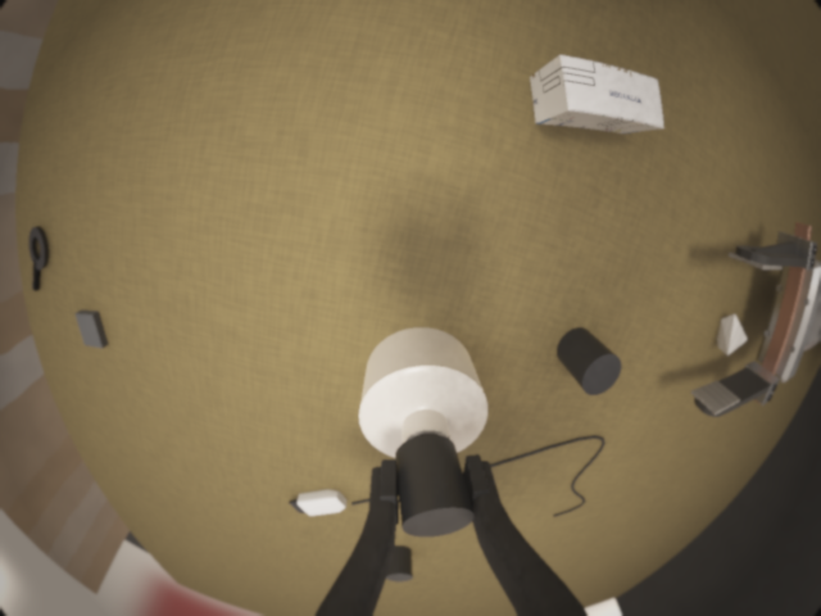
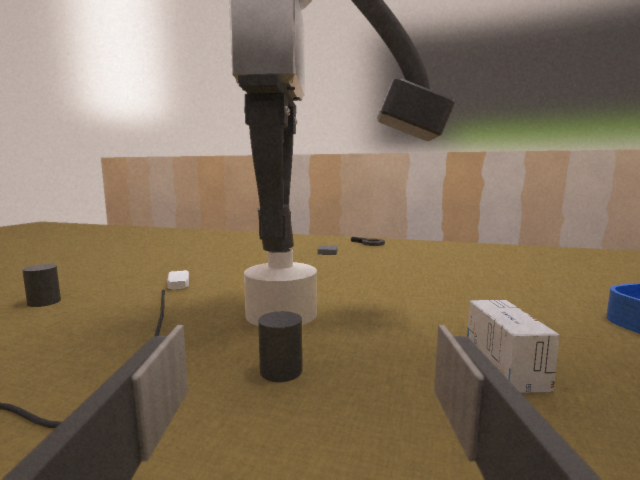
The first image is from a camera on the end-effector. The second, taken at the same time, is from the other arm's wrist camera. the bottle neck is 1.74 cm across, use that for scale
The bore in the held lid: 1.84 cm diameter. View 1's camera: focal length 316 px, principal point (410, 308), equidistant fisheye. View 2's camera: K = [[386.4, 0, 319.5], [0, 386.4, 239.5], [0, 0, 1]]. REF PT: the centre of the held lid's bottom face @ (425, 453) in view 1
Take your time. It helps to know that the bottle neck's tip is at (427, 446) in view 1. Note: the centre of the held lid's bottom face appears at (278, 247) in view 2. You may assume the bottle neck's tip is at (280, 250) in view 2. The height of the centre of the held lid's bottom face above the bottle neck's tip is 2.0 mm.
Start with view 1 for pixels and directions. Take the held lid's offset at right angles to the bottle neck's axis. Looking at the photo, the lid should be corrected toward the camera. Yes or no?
Yes
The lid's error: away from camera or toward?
Away from the camera.
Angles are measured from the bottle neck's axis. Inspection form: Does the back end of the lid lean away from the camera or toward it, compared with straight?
The back end leans 6° away from the camera.
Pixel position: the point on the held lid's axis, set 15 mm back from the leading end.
(431, 488)
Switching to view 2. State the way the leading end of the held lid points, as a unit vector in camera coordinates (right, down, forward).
[0.10, 0.97, 0.24]
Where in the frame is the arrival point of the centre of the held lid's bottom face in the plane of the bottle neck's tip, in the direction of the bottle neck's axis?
(278, 249)
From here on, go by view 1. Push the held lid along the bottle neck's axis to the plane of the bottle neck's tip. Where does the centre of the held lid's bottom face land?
(425, 449)
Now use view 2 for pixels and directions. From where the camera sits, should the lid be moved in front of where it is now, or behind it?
in front
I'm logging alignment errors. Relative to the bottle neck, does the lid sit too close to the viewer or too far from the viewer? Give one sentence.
It sits too far from the viewer.
